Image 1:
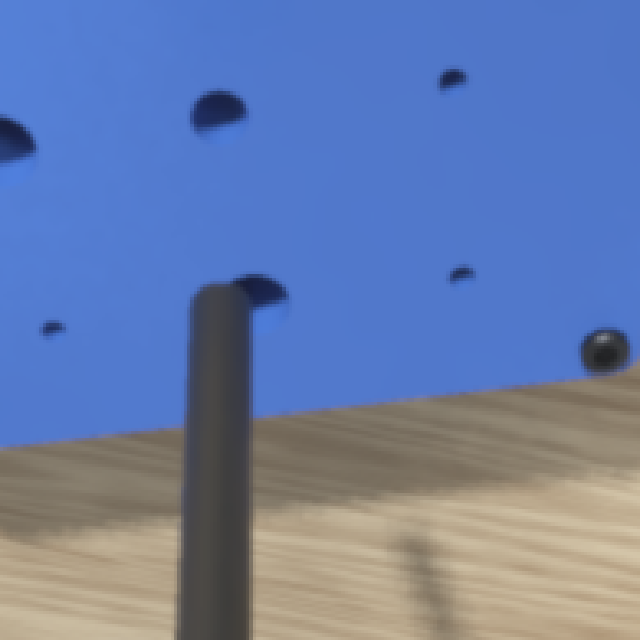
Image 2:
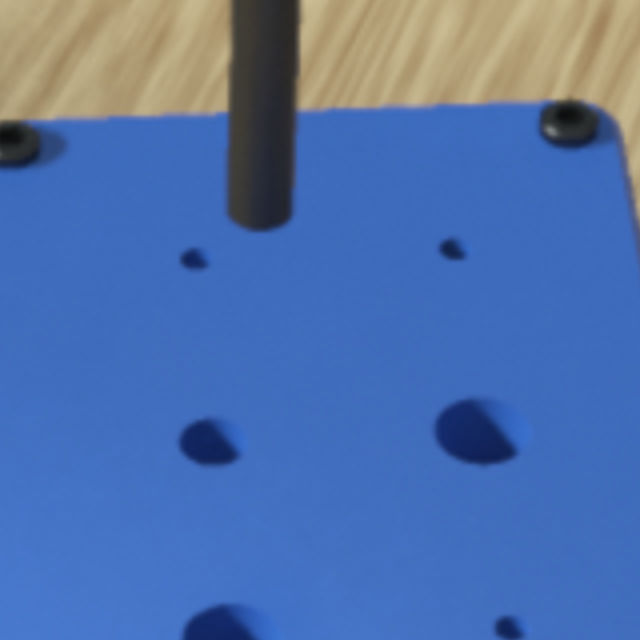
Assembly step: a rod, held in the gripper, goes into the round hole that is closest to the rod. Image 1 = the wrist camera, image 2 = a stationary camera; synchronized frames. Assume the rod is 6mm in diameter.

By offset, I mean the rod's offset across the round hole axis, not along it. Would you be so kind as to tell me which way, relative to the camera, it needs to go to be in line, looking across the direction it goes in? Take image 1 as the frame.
Toward the camera
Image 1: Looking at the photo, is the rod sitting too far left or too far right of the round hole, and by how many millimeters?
Too far right, 0.7 mm
